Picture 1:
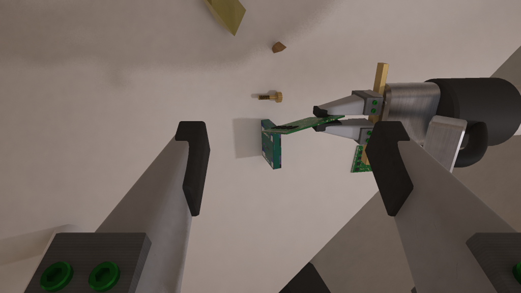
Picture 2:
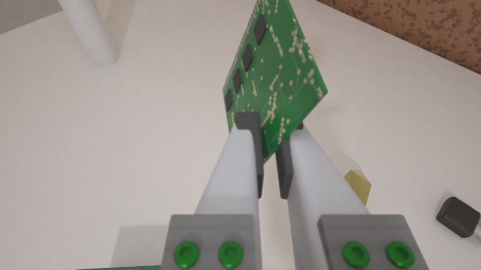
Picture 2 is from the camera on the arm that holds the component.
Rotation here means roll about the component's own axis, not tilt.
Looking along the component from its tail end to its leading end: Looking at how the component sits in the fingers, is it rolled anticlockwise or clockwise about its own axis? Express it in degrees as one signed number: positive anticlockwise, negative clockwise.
-18.6

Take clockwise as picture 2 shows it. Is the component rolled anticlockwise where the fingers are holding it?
No

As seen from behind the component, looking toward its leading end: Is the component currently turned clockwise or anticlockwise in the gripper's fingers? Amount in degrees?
Clockwise, 18.6°

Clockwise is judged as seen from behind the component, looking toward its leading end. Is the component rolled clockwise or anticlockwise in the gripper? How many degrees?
Clockwise, 18.6°
